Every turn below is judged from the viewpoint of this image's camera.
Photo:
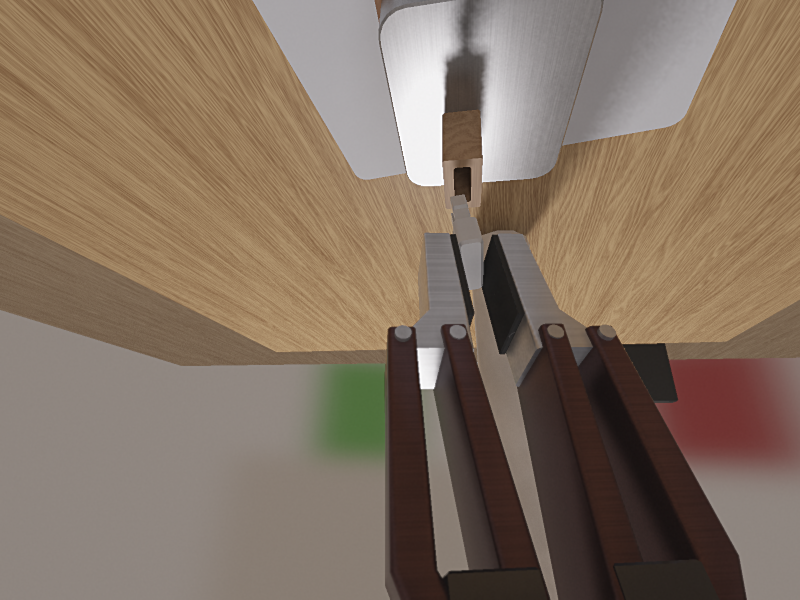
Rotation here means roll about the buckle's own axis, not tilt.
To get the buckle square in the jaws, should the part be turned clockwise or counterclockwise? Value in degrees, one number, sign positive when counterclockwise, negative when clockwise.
-12
